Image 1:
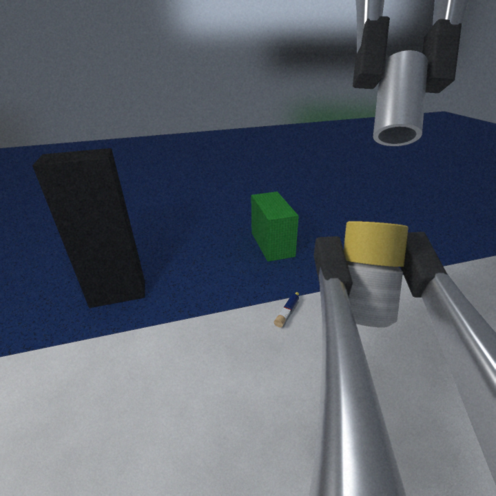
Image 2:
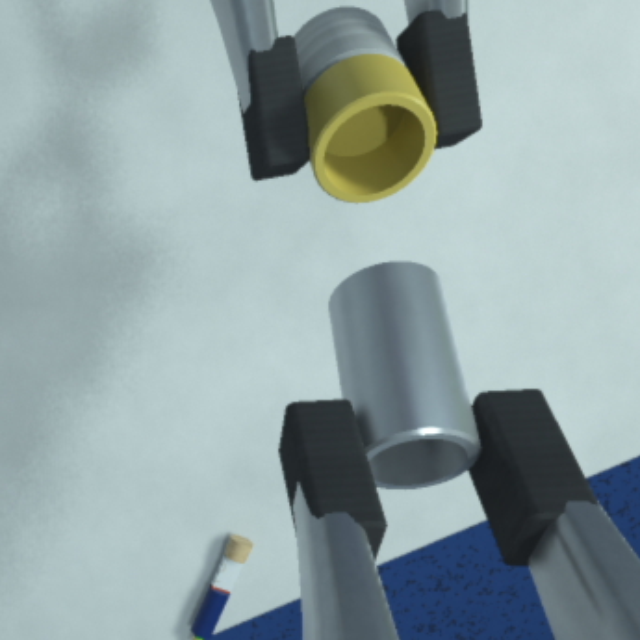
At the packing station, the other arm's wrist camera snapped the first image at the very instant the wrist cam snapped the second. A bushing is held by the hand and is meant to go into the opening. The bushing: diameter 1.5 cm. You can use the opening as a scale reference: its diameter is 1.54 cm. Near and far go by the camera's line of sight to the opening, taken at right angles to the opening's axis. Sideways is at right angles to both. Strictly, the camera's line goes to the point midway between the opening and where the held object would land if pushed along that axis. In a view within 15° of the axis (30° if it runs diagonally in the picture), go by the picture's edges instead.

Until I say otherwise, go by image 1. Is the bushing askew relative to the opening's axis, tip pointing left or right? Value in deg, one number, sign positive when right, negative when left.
1
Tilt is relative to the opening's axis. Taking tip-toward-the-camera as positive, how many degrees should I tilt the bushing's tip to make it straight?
-11 degrees
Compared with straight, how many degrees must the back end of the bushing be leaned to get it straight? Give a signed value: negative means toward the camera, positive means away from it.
-11°
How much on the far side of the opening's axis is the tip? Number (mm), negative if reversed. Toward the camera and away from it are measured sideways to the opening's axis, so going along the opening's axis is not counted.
5.4
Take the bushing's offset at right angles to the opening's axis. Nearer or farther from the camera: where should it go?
nearer
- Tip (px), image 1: (396, 135)
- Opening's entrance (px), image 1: (376, 224)
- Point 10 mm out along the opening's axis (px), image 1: (379, 193)
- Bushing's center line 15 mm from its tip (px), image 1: (400, 94)
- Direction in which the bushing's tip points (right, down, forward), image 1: [-0.15, 0.98, -0.13]
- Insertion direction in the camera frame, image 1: [-0.09, 0.99, 0.05]
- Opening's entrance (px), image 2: (373, 151)
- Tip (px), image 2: (384, 298)
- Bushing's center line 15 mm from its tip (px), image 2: (401, 388)
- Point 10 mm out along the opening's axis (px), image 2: (389, 187)
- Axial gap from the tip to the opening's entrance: 30.4 mm
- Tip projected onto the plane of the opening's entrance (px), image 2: (339, 177)
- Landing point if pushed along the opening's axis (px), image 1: (386, 225)
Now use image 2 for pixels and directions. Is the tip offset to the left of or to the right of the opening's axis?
Left
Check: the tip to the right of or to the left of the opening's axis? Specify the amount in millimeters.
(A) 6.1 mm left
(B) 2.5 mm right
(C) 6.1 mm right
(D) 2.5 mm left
A
